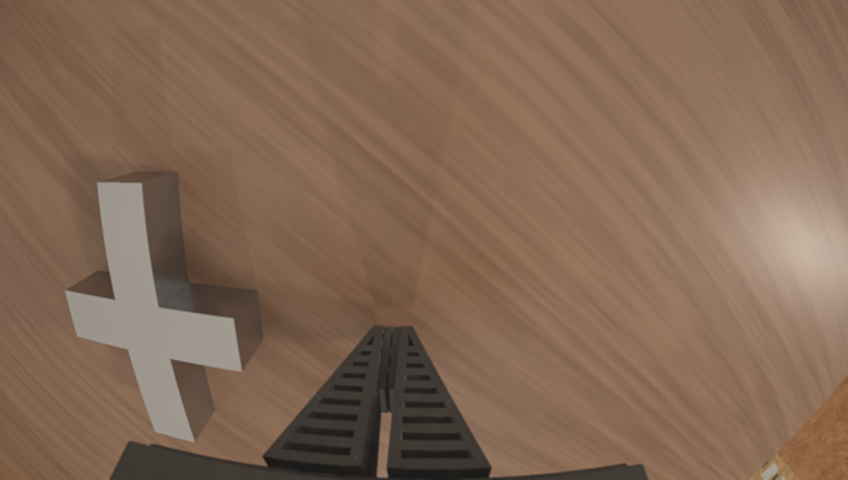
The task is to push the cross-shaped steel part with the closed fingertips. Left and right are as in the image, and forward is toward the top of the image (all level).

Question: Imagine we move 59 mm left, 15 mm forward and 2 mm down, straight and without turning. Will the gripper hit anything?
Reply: Yes.
